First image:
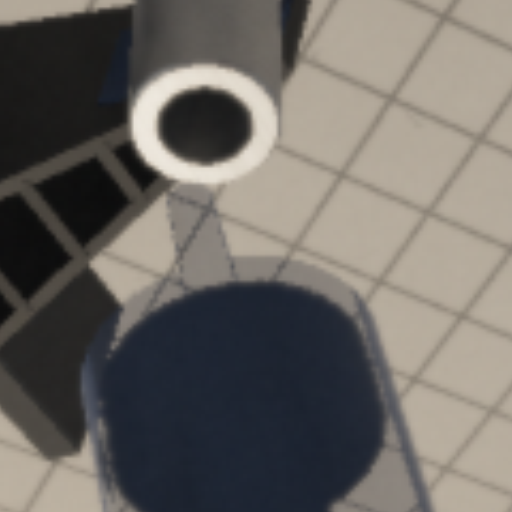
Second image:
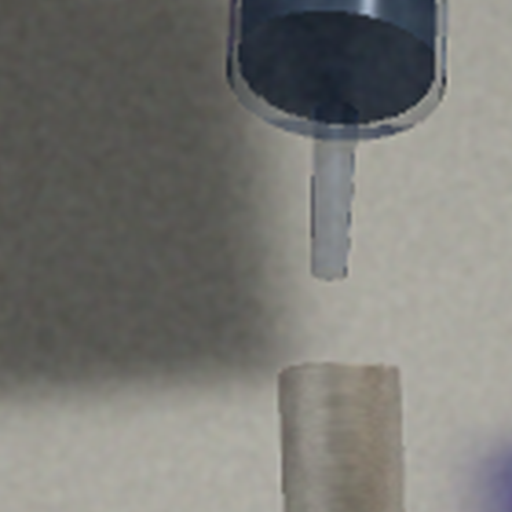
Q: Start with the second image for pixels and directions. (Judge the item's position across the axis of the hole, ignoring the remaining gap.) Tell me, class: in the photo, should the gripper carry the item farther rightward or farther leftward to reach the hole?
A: It should carry it farther rightward.

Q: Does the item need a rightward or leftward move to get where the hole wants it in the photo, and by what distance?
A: Rightward, 0.7 mm

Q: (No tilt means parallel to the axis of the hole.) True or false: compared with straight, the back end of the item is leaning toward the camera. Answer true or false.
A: false

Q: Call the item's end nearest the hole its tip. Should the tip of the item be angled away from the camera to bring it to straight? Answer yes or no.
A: yes

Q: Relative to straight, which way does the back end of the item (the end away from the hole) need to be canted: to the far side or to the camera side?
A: Camera side

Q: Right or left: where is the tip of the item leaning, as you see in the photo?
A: left

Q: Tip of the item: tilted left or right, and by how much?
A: Left by 4°

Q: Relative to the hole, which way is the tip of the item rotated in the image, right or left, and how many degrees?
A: Left, 4 degrees

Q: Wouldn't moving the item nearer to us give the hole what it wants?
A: No
